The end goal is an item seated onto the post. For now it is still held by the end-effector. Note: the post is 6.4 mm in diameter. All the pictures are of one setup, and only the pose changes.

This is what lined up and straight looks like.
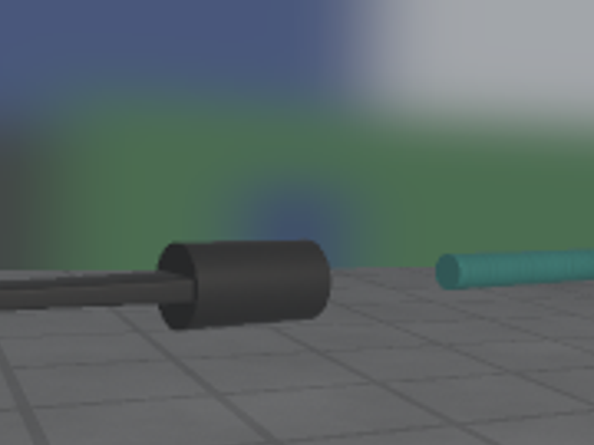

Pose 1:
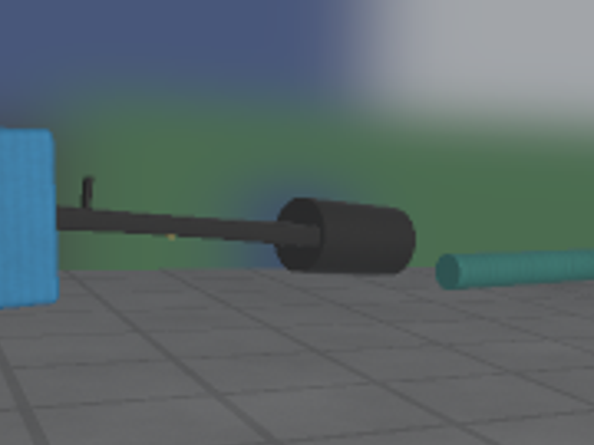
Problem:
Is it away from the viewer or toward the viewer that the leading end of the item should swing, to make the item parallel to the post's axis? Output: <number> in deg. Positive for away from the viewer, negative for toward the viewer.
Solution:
-8.1
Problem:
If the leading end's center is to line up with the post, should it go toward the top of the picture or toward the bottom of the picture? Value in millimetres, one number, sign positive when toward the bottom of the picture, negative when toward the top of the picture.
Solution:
6
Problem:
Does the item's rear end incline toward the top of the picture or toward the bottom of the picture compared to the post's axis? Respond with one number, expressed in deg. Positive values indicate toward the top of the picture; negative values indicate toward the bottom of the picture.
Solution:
3.6
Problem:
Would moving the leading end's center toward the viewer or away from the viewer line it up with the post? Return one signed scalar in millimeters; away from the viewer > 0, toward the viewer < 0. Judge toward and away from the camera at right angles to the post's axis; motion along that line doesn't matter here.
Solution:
-11
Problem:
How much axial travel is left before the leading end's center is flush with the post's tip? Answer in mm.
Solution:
3 mm

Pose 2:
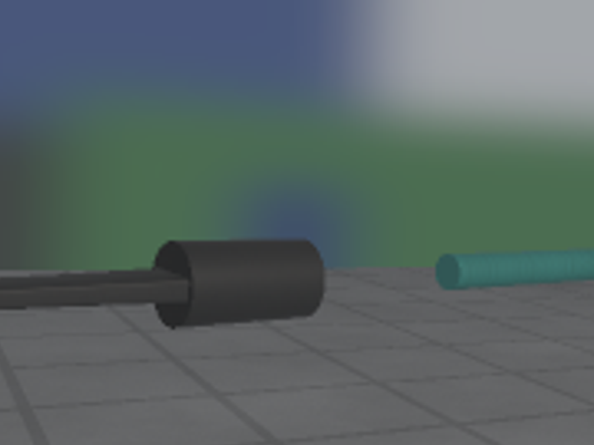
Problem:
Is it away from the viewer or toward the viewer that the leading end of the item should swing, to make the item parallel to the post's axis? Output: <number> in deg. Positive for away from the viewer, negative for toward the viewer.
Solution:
0.0
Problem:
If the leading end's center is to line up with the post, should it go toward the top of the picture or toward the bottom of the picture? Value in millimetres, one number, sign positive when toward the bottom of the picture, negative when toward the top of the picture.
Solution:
0
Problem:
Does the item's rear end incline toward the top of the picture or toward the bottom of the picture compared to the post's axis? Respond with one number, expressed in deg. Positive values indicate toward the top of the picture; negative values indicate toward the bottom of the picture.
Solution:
0.0
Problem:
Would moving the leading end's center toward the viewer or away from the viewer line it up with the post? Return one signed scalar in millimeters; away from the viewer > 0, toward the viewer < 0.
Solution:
-2
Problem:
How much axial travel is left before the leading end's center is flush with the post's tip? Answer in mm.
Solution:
29 mm

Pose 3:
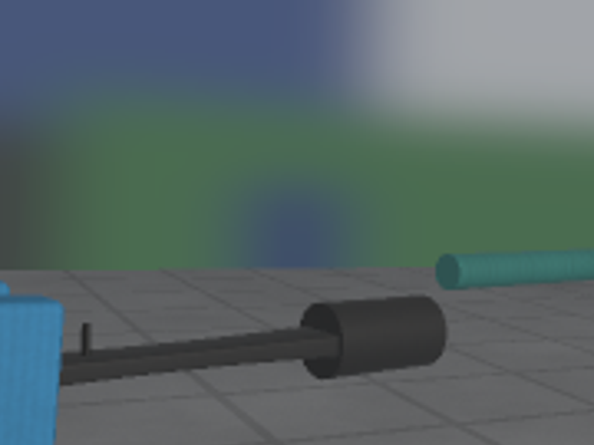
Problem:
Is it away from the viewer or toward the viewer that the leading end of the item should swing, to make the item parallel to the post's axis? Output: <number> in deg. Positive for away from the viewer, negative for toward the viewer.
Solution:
0.0
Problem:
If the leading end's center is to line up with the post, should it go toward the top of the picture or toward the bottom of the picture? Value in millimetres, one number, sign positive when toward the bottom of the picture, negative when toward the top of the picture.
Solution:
-10
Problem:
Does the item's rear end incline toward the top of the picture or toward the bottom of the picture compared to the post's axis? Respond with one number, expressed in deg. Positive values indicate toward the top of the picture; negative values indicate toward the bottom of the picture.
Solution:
0.0
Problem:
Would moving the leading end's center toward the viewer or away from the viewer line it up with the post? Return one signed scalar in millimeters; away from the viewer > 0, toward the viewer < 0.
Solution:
-4
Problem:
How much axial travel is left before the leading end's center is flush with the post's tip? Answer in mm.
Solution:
3 mm

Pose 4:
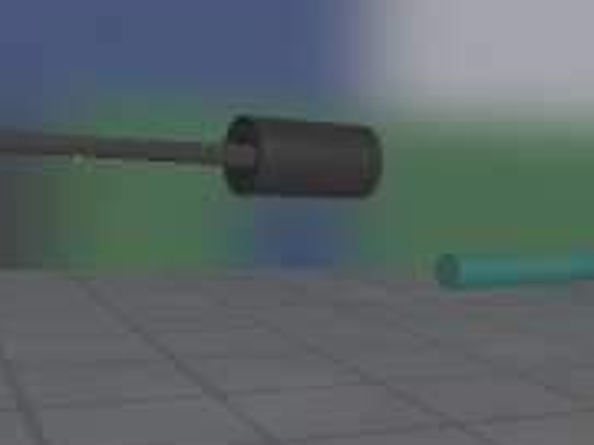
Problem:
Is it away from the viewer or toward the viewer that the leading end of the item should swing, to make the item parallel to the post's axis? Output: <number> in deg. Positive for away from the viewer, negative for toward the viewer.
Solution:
3.9
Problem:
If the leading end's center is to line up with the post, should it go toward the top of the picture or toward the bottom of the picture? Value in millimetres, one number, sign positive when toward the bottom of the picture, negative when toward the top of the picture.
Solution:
19
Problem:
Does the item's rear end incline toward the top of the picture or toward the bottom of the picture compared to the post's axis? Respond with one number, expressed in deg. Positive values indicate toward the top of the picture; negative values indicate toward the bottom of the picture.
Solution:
0.8
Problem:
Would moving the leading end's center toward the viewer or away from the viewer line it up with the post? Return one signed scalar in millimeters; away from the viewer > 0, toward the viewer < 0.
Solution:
-4
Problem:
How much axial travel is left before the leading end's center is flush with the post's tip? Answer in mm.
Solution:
16 mm

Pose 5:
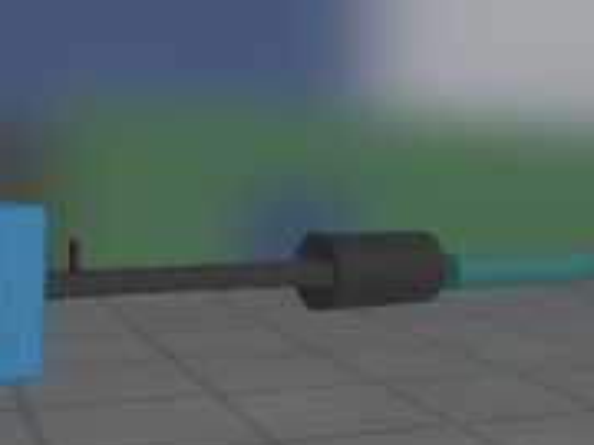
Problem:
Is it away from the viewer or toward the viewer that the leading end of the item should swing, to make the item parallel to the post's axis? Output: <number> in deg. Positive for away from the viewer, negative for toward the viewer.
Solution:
0.0
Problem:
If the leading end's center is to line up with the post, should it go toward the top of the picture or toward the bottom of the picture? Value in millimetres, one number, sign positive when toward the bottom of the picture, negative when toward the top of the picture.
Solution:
1
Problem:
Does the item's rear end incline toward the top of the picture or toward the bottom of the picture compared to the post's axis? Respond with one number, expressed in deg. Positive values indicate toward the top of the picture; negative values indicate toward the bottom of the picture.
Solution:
0.0
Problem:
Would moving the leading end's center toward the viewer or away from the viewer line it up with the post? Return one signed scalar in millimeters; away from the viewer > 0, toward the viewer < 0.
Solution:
-1
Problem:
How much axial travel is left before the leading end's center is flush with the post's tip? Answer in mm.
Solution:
5 mm

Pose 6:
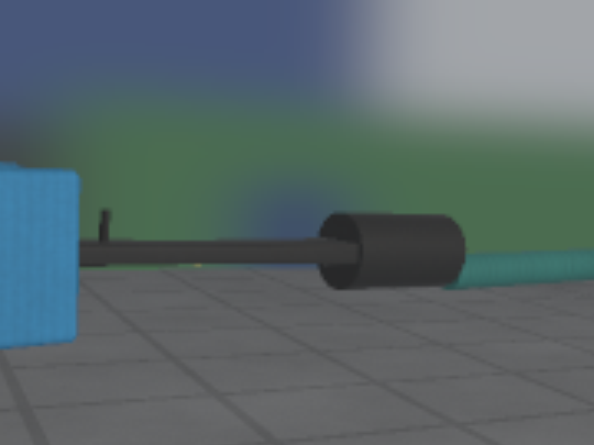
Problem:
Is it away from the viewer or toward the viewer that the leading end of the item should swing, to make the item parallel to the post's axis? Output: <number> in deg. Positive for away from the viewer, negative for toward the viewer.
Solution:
0.2
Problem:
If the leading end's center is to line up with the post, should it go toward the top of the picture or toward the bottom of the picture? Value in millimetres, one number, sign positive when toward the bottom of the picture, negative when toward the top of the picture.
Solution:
4
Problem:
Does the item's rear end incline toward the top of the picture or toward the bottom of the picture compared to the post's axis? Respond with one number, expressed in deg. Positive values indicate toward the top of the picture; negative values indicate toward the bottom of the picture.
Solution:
1.1
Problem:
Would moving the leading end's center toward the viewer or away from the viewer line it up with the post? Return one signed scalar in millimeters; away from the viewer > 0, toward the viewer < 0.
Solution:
1
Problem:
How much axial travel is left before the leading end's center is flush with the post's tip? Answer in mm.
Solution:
2 mm

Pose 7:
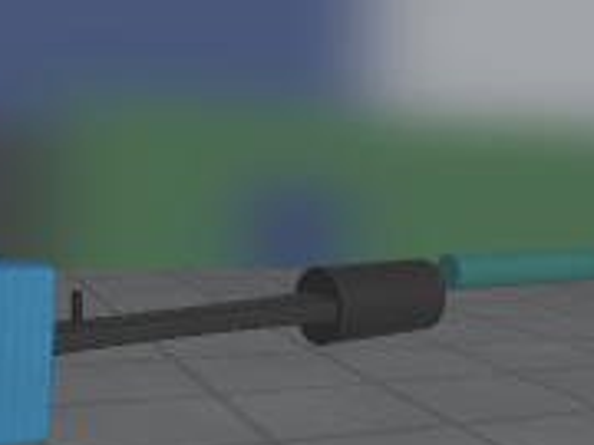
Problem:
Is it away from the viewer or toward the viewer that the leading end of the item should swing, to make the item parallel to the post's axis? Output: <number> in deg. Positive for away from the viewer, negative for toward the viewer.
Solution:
-1.4
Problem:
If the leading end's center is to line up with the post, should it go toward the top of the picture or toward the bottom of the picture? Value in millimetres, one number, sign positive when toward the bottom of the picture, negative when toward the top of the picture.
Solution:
-3
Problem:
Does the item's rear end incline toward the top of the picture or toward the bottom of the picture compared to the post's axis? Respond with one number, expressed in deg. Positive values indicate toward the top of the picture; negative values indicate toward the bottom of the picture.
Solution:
-2.0
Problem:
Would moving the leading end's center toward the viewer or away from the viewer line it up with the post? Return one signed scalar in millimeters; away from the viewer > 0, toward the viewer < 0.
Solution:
-1
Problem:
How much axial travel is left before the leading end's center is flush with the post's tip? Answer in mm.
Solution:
6 mm
